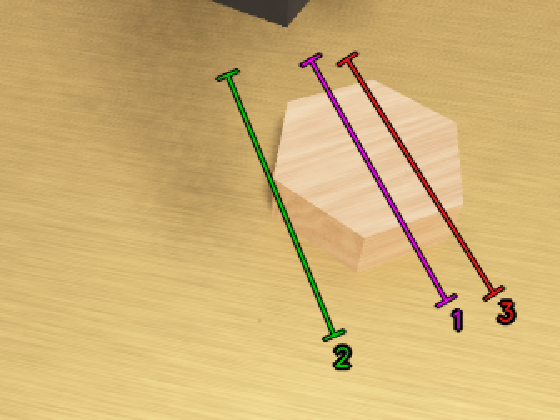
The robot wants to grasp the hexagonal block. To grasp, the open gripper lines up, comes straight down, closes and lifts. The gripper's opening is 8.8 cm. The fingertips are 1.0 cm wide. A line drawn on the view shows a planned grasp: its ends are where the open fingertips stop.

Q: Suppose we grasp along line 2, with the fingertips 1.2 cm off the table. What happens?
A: It slips out as the fingers close.
